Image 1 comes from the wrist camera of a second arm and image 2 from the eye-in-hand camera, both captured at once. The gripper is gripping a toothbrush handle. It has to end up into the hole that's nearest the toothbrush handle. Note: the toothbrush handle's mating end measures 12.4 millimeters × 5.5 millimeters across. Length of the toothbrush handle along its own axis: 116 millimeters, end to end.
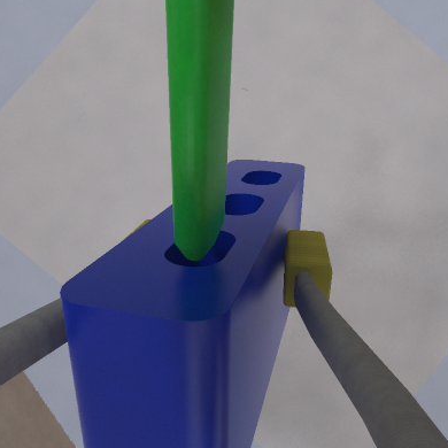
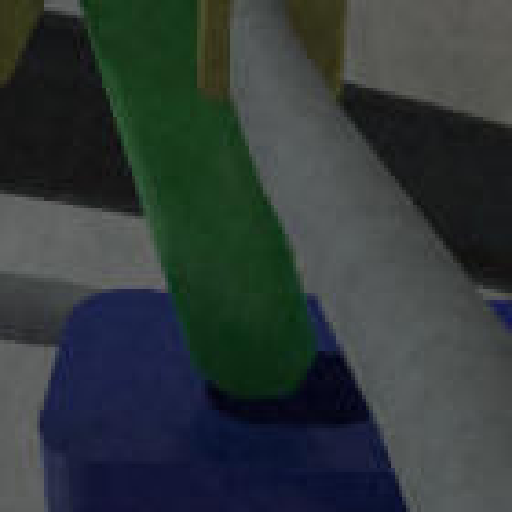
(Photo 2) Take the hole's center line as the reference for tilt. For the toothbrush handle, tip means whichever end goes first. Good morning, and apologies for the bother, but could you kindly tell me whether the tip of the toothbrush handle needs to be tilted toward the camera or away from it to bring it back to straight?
Toward
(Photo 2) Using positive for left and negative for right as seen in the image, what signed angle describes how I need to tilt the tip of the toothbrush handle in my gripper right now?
11.7°
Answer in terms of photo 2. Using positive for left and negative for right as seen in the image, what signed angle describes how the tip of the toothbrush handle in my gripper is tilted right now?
-11.7°
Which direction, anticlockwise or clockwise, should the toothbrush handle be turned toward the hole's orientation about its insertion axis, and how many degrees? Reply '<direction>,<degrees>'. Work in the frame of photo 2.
anticlockwise,6.3
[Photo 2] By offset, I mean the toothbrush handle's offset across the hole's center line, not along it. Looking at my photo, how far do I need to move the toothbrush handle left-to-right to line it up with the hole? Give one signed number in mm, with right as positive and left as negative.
+3 mm
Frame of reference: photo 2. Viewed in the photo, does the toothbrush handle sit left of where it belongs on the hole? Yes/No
Yes
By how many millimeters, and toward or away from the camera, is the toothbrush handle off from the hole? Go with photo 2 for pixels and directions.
1 mm toward the camera.
